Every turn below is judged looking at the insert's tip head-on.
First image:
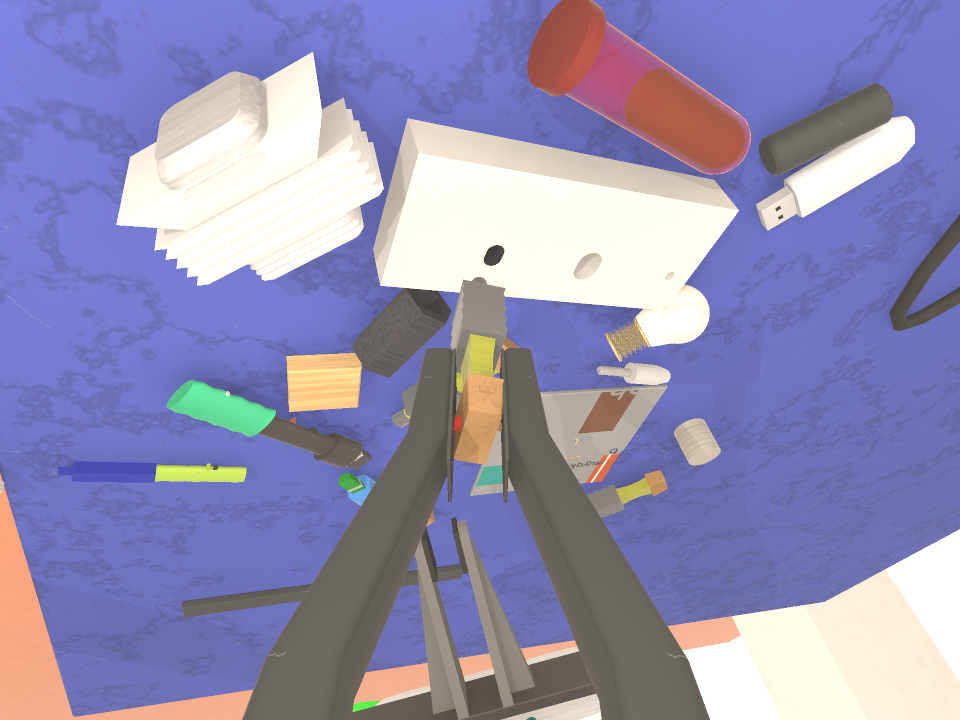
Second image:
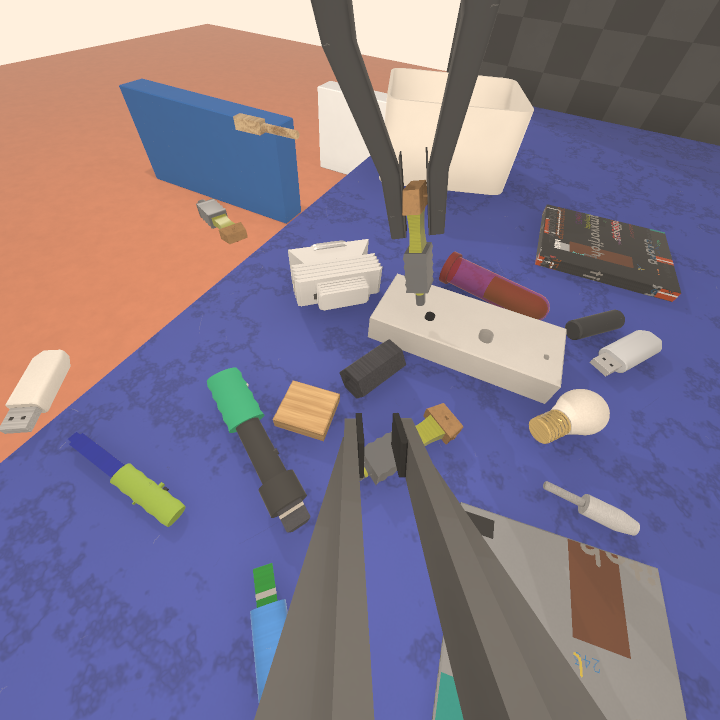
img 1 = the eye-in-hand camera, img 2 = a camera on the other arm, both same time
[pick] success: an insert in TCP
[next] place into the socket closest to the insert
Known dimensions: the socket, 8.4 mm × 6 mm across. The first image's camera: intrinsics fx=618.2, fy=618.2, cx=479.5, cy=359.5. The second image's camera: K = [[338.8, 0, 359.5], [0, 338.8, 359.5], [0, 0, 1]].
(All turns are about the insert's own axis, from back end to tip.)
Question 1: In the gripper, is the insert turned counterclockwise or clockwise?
Counterclockwise

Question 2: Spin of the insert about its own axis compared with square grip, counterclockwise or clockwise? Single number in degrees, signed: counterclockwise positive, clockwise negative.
13

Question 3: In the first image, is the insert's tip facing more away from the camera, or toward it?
Away
